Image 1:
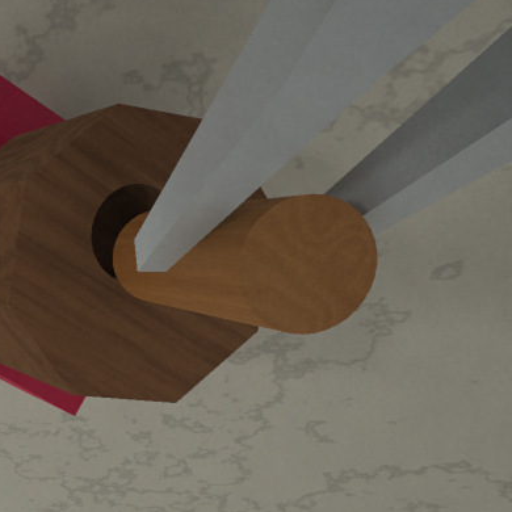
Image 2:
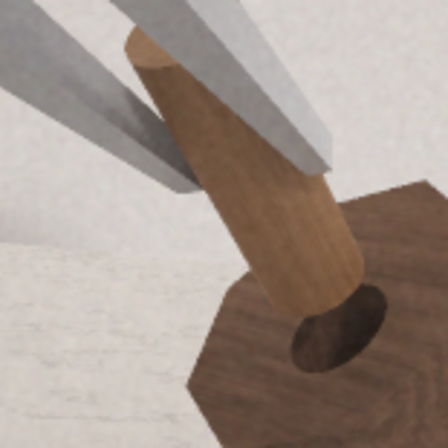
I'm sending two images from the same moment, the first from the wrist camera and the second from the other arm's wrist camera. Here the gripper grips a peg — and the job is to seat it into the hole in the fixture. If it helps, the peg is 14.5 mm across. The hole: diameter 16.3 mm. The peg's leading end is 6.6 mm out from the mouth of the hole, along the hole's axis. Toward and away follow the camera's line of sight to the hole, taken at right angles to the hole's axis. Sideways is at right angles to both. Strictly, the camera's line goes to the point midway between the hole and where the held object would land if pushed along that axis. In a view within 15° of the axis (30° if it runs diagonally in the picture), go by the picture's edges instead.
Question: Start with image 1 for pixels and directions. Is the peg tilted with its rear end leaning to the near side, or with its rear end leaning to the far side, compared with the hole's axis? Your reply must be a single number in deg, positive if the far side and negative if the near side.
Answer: -13
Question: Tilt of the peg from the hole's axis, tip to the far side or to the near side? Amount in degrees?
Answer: far side, 13 deg
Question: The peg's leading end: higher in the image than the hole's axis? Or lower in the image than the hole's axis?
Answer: lower
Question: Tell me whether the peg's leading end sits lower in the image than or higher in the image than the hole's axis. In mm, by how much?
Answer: lower, 3.5 mm
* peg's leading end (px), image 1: x=158, y=256
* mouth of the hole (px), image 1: x=136, y=233
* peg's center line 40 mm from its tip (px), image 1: x=304, y=264
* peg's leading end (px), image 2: x=316, y=279
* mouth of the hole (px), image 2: x=337, y=327
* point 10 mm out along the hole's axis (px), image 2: x=297, y=280
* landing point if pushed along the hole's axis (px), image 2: x=342, y=310
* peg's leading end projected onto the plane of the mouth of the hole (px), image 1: x=134, y=255
